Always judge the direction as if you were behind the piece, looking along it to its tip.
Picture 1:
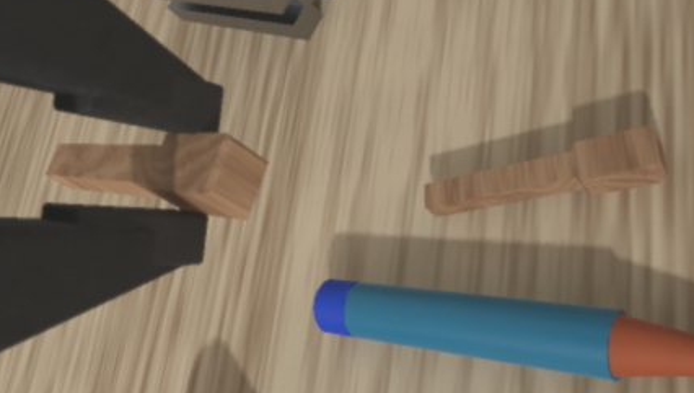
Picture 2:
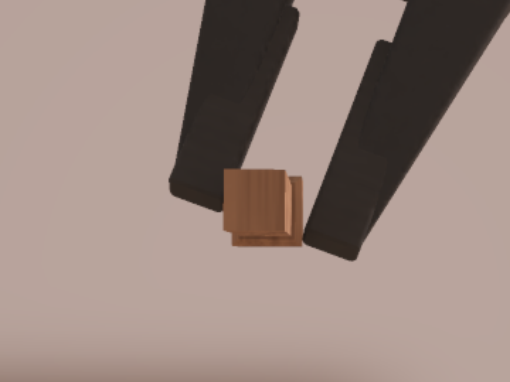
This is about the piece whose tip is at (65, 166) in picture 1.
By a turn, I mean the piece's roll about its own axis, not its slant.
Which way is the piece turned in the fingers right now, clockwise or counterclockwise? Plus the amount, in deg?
20° clockwise

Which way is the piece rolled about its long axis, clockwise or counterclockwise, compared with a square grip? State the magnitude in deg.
20° clockwise

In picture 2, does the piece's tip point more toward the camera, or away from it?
Toward
